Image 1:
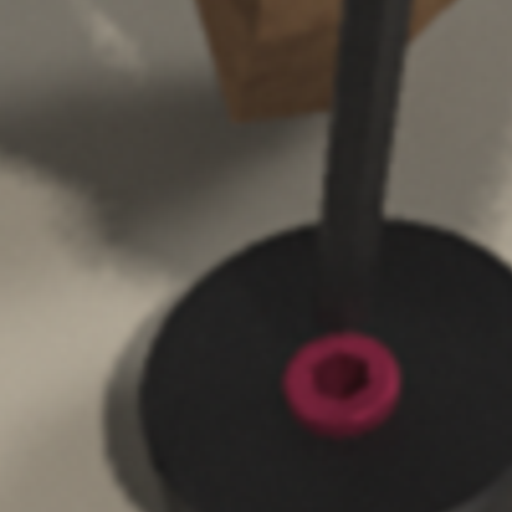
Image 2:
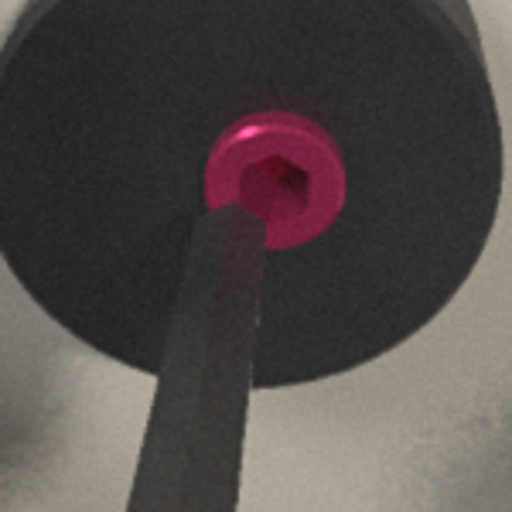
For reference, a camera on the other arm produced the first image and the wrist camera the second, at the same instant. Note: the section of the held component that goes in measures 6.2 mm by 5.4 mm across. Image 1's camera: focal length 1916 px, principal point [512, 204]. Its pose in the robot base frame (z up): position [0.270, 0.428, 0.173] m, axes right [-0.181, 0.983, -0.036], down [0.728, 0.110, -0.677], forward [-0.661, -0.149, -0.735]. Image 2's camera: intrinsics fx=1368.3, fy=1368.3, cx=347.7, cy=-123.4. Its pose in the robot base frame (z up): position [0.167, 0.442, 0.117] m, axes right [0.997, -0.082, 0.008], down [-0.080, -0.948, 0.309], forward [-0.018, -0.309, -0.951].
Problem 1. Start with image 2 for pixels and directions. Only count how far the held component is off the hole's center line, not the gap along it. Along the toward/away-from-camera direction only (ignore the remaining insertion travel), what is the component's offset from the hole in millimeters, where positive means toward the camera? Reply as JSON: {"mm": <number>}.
{"mm": -0.9}
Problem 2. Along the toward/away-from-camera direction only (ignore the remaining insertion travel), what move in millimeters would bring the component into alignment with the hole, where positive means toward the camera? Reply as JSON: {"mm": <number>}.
{"mm": 0.9}
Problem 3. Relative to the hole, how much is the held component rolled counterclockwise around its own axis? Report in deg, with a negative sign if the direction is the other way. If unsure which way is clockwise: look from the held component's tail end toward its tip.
0
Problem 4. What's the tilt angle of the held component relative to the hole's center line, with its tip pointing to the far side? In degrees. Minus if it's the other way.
11
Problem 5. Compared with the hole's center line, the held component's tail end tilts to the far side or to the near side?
near side
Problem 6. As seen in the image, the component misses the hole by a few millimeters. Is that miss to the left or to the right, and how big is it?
To the left, 3.0 mm
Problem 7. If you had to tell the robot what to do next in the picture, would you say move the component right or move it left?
I'd say move it right.
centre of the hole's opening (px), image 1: [340, 375]
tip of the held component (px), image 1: [339, 314]
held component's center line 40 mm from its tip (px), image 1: [372, 37]
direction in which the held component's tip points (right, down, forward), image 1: [-0.14, 0.63, 0.77]
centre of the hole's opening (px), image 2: [274, 190]
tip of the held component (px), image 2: [230, 237]
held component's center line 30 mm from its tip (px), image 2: [194, 448]
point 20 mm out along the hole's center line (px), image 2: [261, 346]
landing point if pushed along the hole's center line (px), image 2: [236, 195]
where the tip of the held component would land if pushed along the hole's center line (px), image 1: [345, 351]
